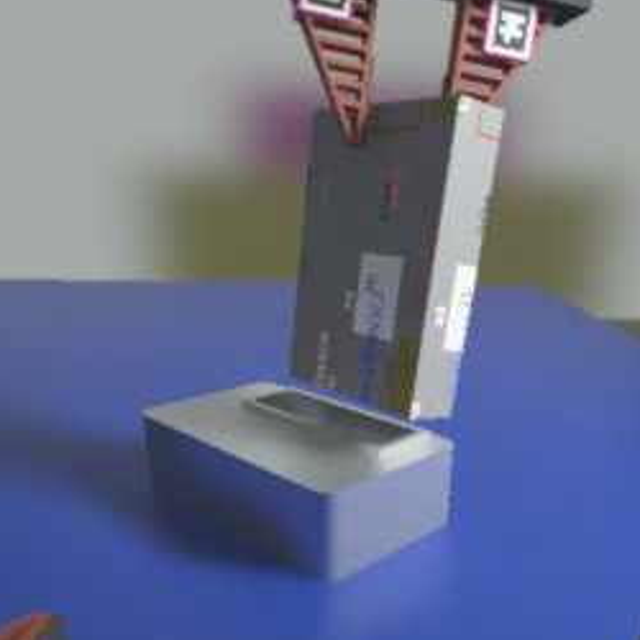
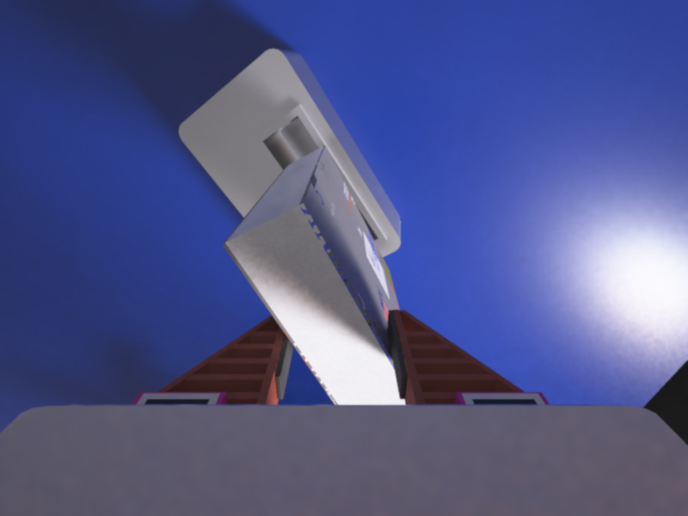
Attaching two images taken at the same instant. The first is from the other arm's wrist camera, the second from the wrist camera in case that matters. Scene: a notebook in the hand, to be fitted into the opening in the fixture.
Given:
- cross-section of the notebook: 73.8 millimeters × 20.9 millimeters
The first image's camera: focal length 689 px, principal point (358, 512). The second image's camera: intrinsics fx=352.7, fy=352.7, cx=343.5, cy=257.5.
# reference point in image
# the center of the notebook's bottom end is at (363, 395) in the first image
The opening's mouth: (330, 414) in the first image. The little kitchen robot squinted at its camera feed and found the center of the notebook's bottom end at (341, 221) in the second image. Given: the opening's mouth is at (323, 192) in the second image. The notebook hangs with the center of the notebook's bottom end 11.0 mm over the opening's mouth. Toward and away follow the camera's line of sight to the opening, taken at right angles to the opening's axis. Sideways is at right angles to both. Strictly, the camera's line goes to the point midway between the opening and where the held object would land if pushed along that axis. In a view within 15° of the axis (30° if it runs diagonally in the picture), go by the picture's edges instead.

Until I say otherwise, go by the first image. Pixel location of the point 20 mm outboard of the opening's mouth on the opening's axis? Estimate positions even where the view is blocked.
(330, 366)
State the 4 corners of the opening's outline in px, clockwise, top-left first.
(252, 399), (291, 389), (418, 431), (379, 445)
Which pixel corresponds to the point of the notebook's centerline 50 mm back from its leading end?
(381, 261)
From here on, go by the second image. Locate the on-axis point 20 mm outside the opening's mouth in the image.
(315, 205)
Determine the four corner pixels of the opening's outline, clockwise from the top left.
(262, 141), (297, 115), (378, 238), (344, 256)
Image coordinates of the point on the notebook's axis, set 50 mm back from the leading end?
(340, 263)
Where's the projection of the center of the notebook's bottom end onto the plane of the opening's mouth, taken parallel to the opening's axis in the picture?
(344, 213)
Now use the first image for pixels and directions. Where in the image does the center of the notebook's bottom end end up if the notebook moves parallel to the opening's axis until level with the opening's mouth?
(363, 422)
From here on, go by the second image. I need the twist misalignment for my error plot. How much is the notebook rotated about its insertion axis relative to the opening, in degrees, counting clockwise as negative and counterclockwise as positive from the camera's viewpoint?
-6°
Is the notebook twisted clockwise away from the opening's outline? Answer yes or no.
Yes
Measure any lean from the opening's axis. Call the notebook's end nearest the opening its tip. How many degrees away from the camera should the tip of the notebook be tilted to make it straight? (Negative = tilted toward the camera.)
-7°
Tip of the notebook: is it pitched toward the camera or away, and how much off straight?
Away, 7°
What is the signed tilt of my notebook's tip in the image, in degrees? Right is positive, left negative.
-5°
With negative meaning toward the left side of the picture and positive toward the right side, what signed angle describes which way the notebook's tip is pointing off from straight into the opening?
-5°
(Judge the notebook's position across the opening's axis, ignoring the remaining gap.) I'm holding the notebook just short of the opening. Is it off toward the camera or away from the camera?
It's off away from the camera.
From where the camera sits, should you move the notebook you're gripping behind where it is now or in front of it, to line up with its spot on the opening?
In front
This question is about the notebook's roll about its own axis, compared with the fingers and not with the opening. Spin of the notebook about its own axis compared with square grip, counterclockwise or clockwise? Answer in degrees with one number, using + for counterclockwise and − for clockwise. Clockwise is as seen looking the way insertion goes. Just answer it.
+27
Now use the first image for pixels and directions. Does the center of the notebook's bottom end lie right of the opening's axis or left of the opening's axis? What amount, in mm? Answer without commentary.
Right, 13.3 mm
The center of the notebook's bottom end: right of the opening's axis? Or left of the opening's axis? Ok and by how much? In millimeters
Right, 13.3 mm
